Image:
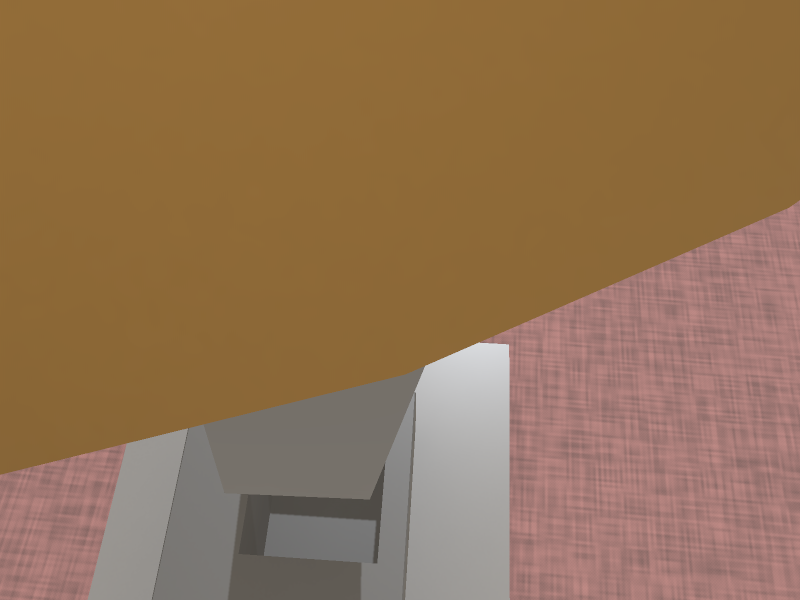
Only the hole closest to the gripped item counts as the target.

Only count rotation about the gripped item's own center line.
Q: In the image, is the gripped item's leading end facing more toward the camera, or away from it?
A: away
